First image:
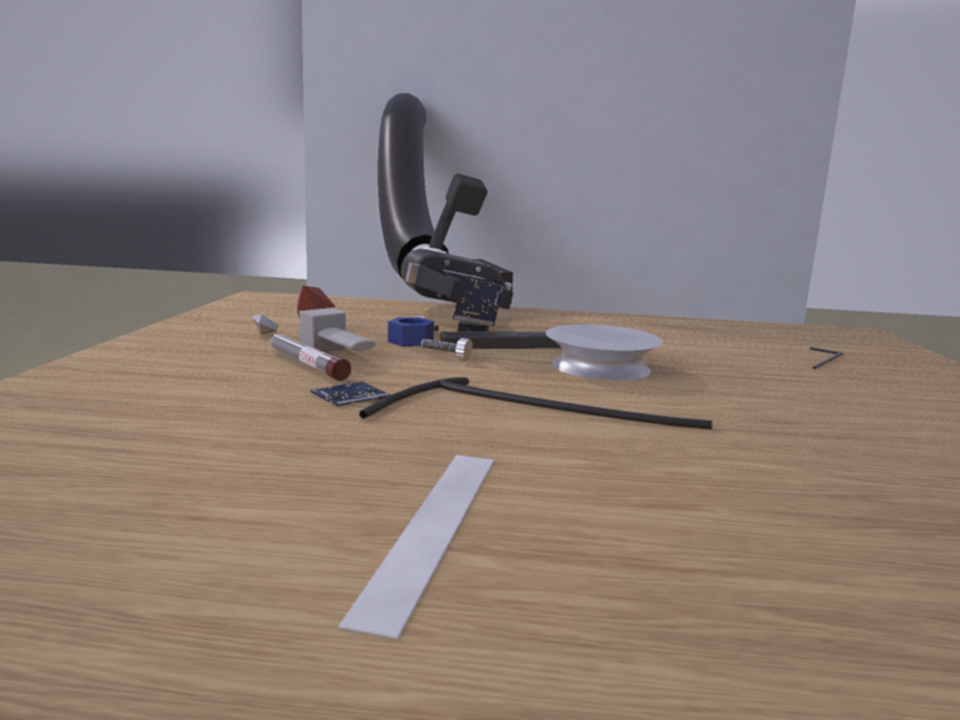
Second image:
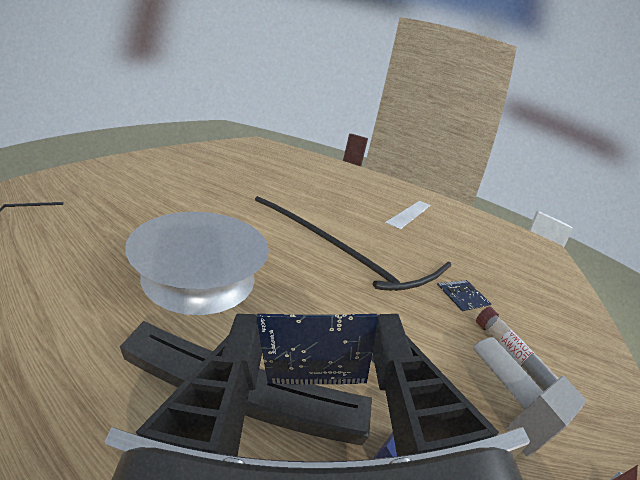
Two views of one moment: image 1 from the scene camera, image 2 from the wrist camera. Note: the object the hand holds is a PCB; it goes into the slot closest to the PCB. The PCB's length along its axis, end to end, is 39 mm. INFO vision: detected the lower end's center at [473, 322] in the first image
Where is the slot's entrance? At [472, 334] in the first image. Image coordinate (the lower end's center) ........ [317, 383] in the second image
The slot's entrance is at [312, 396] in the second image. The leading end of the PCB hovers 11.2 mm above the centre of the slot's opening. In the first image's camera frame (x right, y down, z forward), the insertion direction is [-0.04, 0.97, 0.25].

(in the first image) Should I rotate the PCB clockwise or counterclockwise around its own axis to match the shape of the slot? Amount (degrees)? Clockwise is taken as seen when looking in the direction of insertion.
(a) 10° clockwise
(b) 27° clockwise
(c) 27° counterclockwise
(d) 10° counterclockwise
a
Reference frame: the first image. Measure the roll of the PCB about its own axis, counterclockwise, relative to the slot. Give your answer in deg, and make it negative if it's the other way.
+10
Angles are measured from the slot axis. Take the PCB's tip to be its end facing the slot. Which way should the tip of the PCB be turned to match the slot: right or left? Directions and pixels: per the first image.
Right
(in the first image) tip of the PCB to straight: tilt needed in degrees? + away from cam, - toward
+2°
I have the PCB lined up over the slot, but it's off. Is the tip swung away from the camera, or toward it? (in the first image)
Toward the camera.
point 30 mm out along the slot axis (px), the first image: [474, 302]
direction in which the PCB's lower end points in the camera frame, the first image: [-0.24, 0.95, 0.21]
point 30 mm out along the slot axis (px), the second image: [327, 357]
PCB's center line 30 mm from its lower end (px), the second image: [317, 335]
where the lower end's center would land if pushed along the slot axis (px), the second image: [312, 396]
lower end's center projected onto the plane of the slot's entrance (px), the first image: [472, 334]
